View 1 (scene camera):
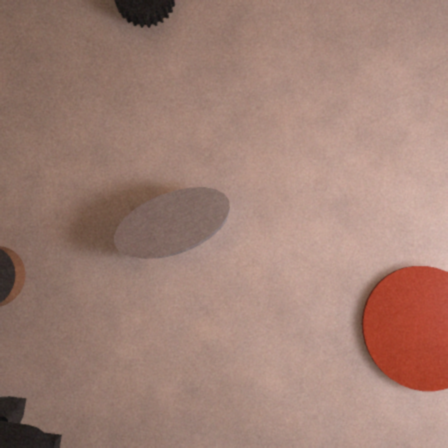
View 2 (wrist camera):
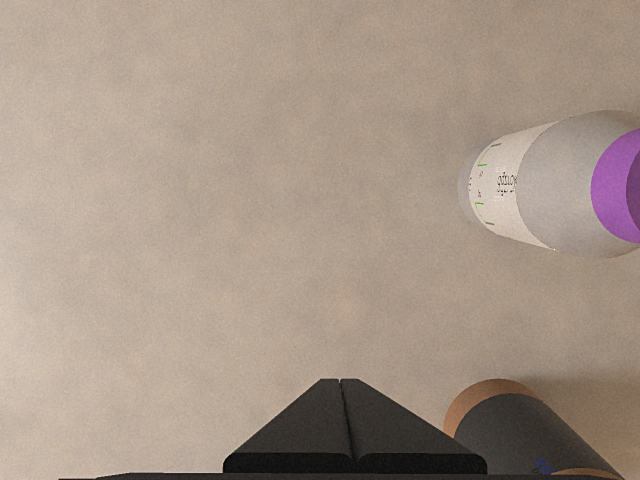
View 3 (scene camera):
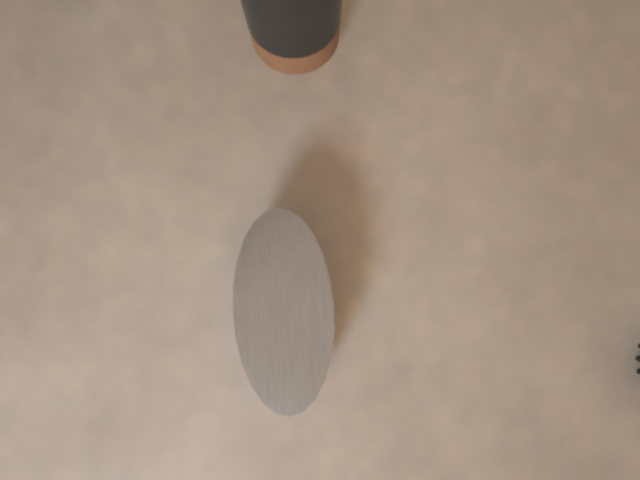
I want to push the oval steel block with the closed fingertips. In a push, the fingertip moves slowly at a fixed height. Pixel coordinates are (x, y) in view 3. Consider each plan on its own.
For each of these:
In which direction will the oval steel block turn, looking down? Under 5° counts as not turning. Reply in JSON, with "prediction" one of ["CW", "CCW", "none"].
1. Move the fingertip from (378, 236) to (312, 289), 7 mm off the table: {"prediction": "none"}
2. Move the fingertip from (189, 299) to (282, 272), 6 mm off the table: {"prediction": "CW"}
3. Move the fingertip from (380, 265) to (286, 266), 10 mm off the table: {"prediction": "CCW"}
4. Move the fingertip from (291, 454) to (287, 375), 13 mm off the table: {"prediction": "none"}
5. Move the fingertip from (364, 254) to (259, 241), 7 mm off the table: {"prediction": "CCW"}
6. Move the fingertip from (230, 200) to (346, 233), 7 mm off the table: {"prediction": "CW"}
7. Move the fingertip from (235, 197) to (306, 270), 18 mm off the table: {"prediction": "CW"}
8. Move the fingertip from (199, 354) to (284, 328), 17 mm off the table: {"prediction": "CCW"}
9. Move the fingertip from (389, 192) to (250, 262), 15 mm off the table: {"prediction": "CCW"}
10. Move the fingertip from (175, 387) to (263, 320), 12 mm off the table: {"prediction": "none"}
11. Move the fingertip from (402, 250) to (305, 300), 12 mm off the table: {"prediction": "none"}
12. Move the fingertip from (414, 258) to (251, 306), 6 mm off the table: {"prediction": "CCW"}
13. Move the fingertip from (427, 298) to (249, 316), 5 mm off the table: {"prediction": "CW"}
